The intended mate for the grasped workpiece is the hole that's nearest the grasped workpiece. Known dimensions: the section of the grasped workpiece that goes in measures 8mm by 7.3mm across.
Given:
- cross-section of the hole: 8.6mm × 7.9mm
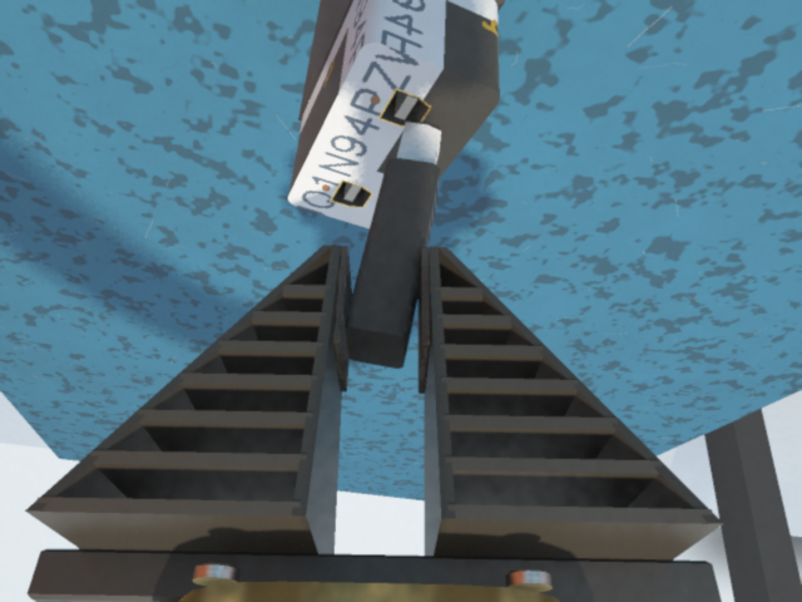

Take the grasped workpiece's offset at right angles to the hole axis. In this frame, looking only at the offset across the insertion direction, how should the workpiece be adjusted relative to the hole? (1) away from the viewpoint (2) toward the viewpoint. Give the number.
2

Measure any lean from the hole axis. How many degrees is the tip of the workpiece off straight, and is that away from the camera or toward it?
2°, away from the camera

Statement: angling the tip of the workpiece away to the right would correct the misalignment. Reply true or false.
false

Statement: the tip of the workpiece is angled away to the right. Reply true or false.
true

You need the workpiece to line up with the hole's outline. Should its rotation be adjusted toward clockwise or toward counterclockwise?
It should be adjusted toward clockwise.

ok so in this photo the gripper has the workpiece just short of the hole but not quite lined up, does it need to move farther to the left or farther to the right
farther to the left

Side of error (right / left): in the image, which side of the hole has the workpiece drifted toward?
Right
